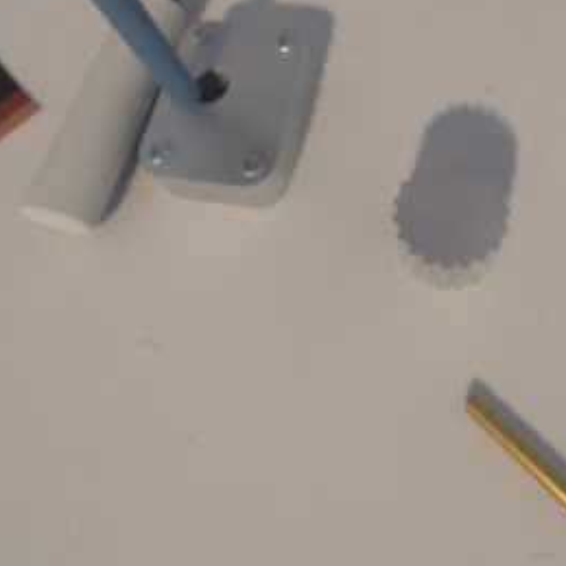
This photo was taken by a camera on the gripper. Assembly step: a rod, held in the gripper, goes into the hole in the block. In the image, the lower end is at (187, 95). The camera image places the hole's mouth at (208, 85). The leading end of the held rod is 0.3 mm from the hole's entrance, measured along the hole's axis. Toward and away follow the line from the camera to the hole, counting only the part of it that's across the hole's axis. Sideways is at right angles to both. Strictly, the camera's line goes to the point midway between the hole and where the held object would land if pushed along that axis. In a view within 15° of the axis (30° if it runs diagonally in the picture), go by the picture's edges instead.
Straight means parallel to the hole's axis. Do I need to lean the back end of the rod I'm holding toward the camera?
No.
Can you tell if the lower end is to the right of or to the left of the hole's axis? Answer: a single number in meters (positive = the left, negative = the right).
0.0058
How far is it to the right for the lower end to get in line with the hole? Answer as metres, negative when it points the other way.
0.0058
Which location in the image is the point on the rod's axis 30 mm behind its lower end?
(139, 31)
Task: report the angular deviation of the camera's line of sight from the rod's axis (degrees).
33°
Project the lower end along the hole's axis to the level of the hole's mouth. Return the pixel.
(187, 96)
